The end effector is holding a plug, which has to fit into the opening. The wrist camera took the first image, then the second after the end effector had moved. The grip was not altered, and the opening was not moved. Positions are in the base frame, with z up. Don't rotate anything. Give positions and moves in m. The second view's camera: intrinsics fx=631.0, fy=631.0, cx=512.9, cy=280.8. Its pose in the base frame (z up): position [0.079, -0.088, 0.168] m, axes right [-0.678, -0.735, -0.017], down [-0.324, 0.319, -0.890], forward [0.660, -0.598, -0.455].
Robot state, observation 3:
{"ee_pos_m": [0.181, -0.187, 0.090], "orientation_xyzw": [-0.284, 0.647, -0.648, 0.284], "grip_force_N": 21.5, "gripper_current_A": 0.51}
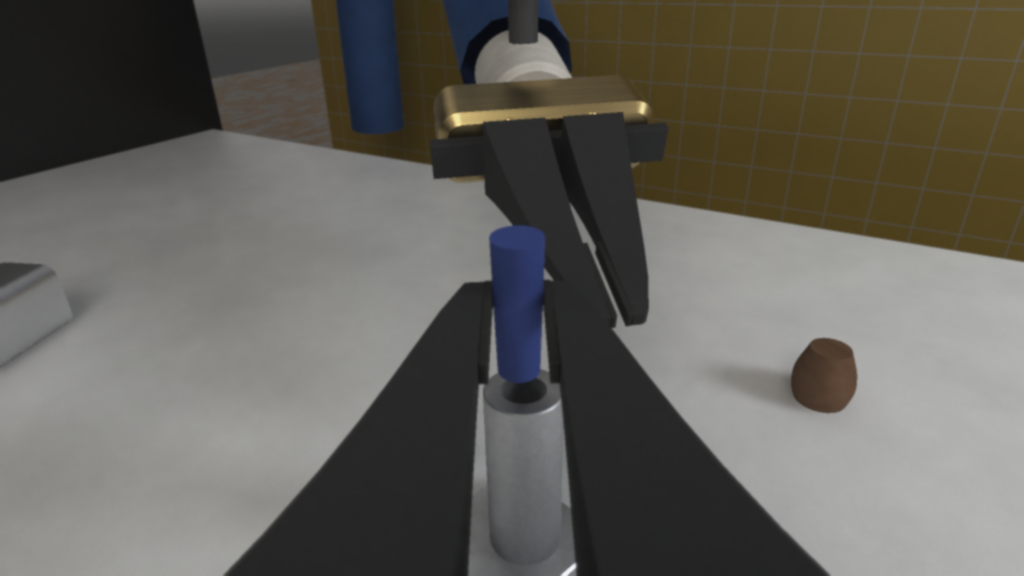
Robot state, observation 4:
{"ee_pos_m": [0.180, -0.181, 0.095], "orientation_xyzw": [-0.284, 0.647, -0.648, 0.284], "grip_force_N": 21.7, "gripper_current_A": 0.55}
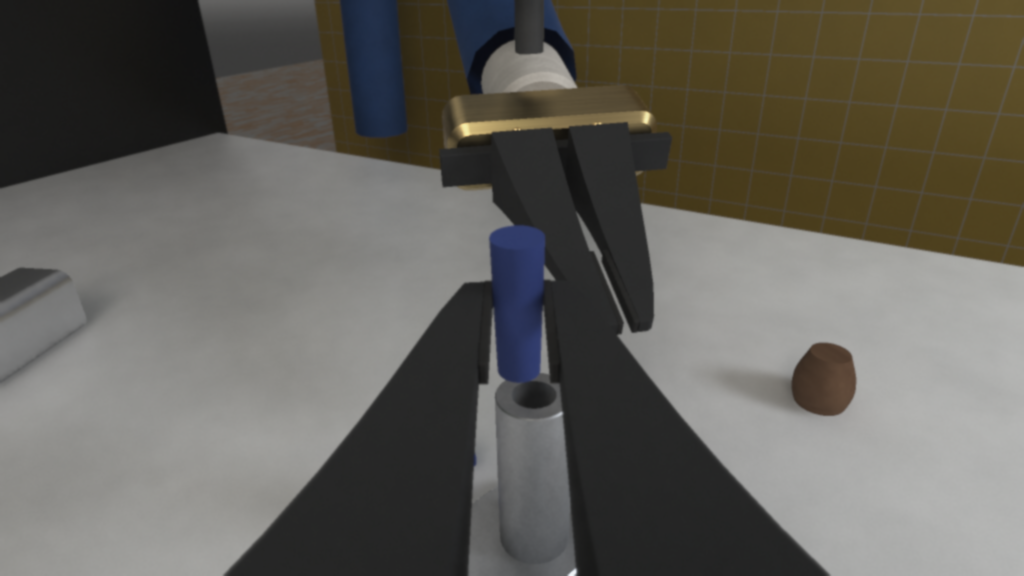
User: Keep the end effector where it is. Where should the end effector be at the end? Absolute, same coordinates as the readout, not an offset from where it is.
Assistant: [0.180, -0.181, 0.095]

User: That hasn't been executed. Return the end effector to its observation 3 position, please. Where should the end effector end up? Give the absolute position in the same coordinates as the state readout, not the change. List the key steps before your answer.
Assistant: Now at [0.180, -0.181, 0.095]
Move by [0.001, -0.006, -0.005]
x: 0.180 + 0.001 = 0.181
y: -0.181 - 0.006 = -0.187
z: 0.095 - 0.005 = 0.090
Answer: [0.181, -0.187, 0.090]
